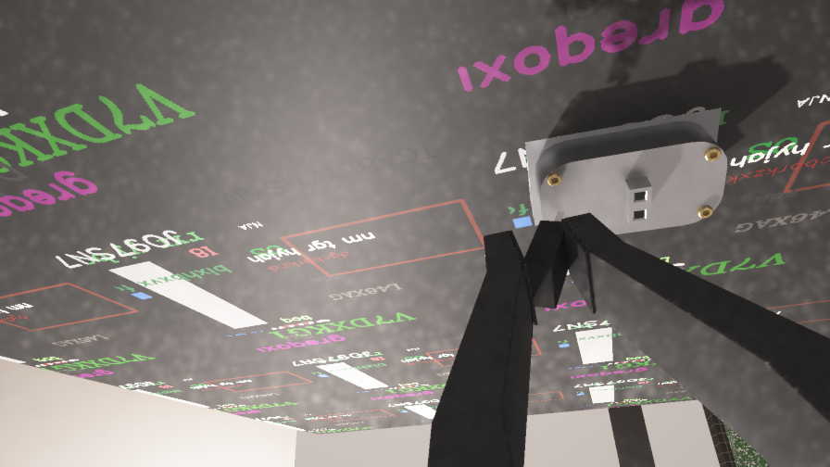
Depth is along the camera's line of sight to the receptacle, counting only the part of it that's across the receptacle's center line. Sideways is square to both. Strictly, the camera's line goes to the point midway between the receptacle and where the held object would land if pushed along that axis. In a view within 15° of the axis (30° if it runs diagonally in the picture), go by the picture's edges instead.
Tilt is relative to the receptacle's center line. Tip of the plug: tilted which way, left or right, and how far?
17° to the right
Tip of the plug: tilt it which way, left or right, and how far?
17° to the left
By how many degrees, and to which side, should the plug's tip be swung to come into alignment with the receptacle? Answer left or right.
17 degrees, left
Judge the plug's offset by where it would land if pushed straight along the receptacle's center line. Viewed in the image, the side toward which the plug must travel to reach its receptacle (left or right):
Right
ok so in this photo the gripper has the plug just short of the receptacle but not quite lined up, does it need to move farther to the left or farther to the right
farther to the right
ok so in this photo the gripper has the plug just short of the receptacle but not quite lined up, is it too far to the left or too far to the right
too far to the left
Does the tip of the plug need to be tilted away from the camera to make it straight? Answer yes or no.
no
